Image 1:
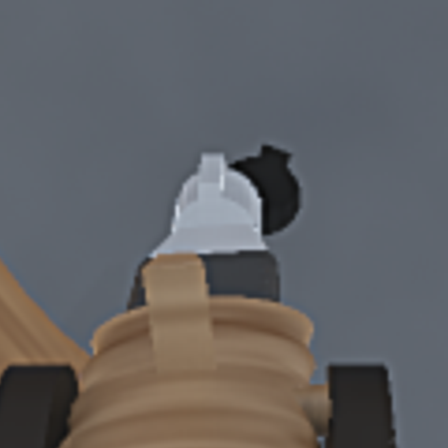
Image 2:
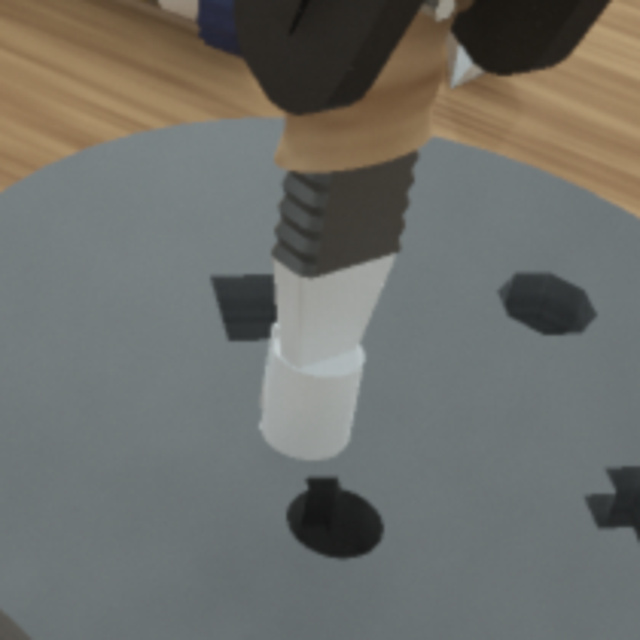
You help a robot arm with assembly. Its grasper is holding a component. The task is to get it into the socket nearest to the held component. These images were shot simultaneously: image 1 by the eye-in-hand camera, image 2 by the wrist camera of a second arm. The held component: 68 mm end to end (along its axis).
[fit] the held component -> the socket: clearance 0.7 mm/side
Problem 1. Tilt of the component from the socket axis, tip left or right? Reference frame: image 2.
Right

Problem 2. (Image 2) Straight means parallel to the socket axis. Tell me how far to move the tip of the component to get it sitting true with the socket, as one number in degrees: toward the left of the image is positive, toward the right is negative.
3°

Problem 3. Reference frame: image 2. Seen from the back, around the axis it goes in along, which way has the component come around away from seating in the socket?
Counterclockwise

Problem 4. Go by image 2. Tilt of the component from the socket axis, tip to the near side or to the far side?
Near side

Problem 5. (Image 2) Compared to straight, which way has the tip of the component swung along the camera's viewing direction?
Toward the camera

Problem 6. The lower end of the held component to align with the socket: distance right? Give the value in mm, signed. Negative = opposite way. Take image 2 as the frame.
5.7
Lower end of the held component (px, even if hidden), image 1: [219, 207]
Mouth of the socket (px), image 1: [258, 197]
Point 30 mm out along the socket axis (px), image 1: [240, 316]
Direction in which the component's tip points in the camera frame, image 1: [0.00, -0.50, 0.87]
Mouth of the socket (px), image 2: [335, 522]
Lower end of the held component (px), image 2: [304, 434]
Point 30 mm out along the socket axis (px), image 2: [385, 324]
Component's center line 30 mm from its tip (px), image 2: [345, 200]
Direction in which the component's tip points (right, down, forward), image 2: [-0.13, 0.85, 0.51]
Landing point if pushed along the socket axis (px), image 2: [287, 508]
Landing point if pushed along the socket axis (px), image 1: [227, 166]

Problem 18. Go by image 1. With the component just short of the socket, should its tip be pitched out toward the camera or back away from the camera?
Out toward the camera

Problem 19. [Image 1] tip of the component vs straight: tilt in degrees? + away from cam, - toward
+7°
